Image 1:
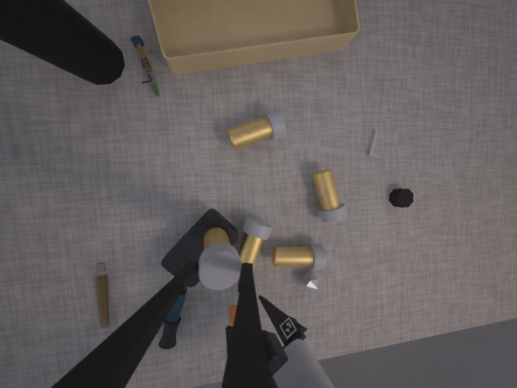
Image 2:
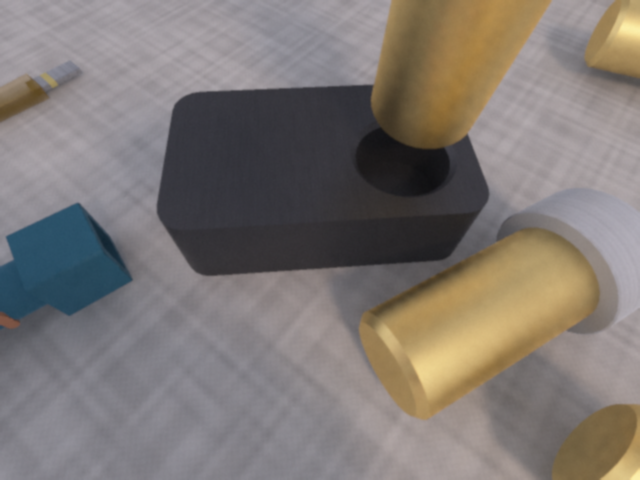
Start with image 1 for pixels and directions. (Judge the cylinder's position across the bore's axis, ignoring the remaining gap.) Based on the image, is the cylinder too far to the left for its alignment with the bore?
Yes
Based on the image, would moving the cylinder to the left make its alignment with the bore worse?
Yes
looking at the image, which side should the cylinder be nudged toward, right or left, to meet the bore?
right
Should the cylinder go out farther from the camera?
Yes
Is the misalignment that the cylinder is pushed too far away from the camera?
No
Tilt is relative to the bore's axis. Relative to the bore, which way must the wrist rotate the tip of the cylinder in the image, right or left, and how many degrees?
Right, 8 degrees
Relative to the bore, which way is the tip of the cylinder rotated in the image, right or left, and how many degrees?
Left, 8 degrees
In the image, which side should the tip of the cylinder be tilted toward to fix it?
Right
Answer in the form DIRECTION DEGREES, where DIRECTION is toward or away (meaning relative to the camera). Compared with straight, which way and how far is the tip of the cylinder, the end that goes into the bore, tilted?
toward 6
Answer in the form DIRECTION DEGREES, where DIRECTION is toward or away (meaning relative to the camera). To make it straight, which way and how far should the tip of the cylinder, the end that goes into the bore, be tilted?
away 6
